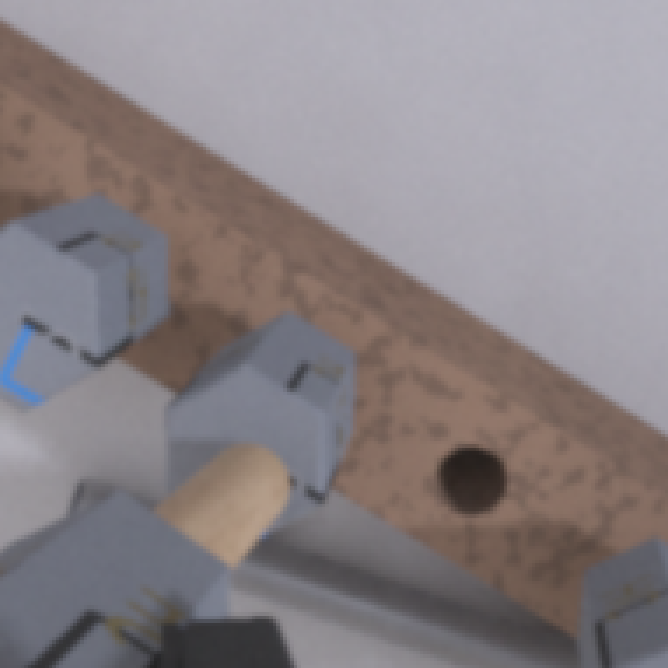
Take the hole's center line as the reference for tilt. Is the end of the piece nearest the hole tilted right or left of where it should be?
right
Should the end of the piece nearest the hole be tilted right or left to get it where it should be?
left
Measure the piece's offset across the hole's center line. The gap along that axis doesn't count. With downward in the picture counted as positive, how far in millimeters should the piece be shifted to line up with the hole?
+11 mm
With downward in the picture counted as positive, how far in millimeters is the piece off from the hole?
-11 mm
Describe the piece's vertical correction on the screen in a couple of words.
Move it down
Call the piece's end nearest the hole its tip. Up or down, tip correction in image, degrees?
Up 2°
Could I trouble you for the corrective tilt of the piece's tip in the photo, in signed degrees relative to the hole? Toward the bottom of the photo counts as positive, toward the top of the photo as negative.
-2°
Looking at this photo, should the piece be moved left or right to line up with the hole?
It should be moved right.
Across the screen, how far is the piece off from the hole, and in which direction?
22 mm to the left
